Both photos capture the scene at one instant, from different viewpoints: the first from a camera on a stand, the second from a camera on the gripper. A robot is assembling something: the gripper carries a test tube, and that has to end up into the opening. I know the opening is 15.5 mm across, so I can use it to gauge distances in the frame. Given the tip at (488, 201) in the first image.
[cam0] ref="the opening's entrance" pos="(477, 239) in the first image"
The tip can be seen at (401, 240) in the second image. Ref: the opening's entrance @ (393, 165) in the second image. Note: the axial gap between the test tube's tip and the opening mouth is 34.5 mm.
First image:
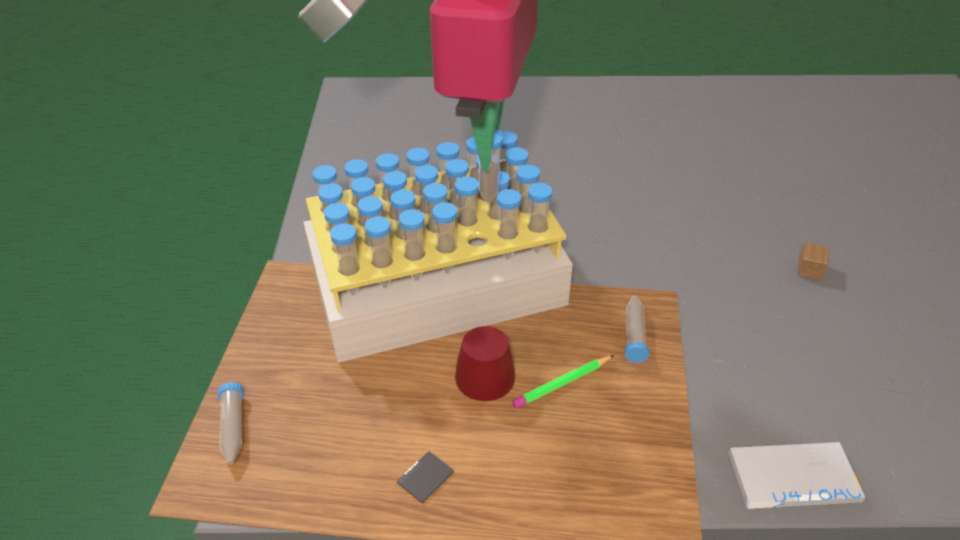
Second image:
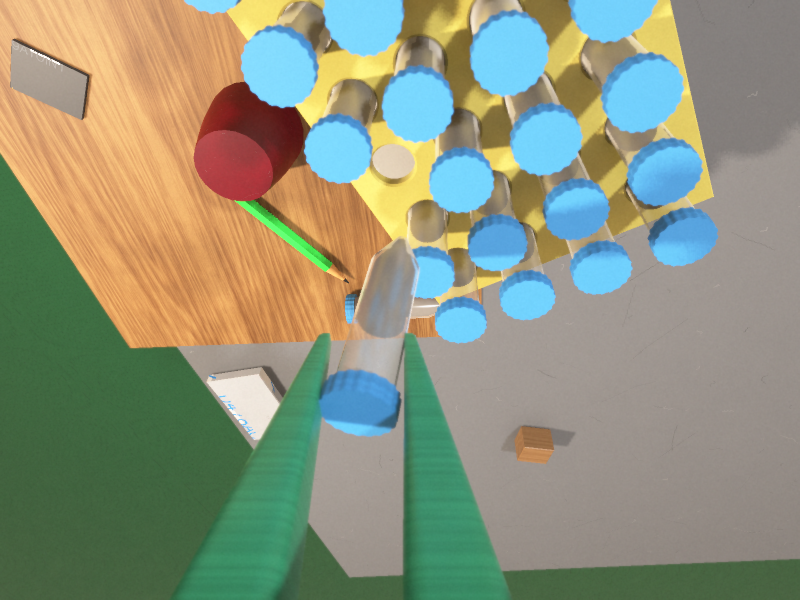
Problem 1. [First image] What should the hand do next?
Tilt the test tube's tail end 7° further from the camera, pivoting on its tip. Move the test tube 8 mm to the left and 3 mm nearer to the camera. Then slide it straight in.
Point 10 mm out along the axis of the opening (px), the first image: (477, 229)
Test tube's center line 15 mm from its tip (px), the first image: (488, 187)
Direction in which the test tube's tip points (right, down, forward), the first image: [-0.01, 0.65, 0.76]
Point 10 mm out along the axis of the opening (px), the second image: (391, 179)
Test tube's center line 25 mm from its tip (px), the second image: (387, 295)
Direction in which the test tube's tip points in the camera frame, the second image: [0.15, -0.68, 0.71]
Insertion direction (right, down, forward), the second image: [0.04, -0.66, 0.75]
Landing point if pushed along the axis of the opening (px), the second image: (406, 184)
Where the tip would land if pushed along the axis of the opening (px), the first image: (488, 236)
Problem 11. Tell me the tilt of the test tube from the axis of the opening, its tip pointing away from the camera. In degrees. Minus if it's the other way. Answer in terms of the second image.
-3
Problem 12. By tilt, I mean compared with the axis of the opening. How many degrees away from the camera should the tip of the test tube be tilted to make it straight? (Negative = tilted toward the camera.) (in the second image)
3°
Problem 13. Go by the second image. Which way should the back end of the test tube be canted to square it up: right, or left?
It should be canted right.
